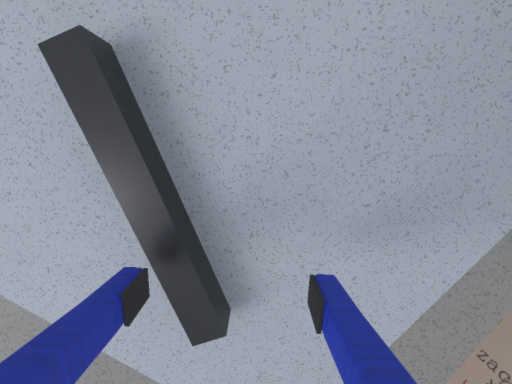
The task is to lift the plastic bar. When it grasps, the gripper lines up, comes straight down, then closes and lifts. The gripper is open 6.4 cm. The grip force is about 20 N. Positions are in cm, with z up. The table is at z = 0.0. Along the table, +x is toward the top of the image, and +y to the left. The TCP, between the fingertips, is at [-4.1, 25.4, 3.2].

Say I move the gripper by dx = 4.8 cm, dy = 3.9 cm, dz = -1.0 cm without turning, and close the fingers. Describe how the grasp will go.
The fingers miss it, and close on air.
